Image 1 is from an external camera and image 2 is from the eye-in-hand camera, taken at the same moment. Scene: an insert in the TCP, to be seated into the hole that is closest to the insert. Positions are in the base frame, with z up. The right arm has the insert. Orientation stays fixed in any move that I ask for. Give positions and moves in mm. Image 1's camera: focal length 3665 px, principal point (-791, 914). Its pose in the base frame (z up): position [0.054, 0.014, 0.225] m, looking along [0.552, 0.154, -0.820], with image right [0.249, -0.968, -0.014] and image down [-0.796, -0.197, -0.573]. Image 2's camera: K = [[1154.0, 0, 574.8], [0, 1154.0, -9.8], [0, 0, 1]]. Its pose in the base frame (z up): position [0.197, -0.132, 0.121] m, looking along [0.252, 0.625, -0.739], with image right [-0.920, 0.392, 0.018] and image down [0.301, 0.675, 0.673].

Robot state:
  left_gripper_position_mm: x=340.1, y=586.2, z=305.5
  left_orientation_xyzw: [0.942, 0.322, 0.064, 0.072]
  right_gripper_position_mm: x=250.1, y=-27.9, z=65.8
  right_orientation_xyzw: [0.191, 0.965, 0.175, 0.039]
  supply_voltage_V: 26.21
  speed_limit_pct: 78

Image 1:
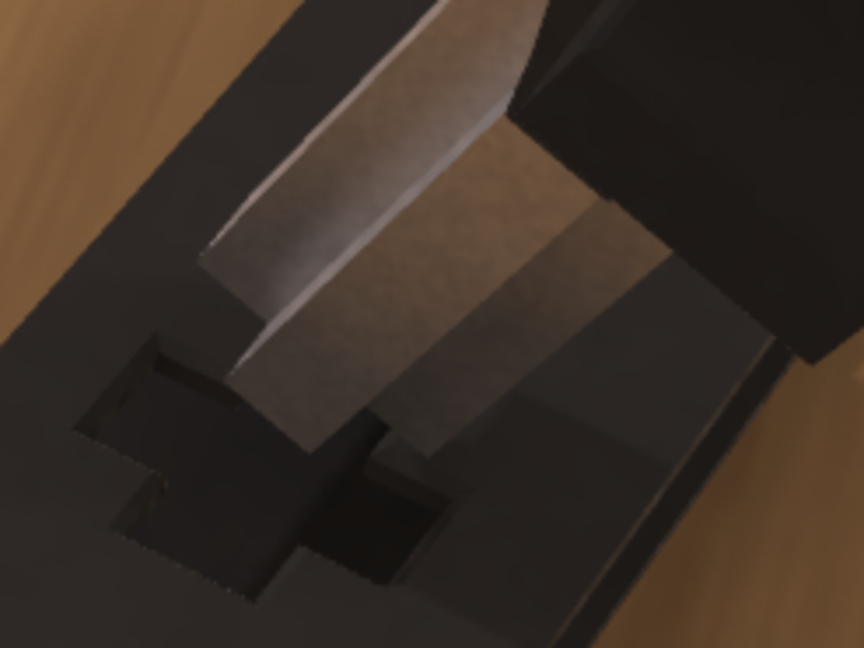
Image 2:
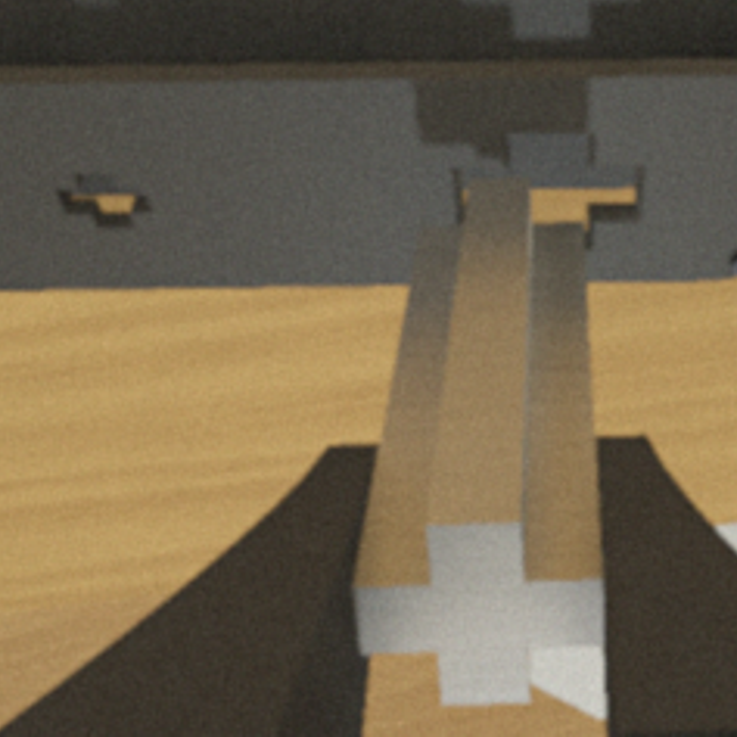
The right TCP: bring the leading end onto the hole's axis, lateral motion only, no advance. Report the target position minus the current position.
x=-5.7, y=2.3, z=0.0
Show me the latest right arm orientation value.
[0.191, 0.965, 0.175, 0.039]
